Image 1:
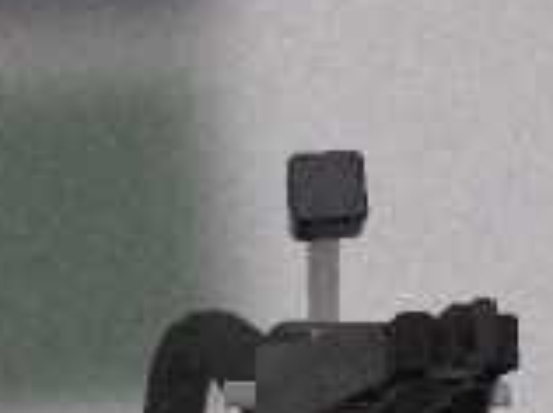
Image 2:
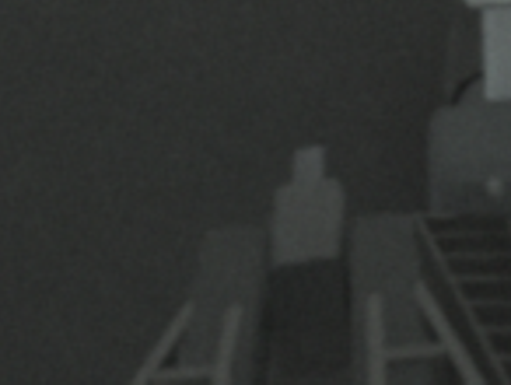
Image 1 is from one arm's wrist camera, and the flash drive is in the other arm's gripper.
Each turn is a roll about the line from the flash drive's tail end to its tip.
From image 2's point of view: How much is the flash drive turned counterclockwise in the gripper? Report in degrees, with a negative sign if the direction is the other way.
4.9
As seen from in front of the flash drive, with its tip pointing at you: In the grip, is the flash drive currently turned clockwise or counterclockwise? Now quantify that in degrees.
4.9° clockwise
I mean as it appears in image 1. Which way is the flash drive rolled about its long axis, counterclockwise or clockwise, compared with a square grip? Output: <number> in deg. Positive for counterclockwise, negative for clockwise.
-4.9
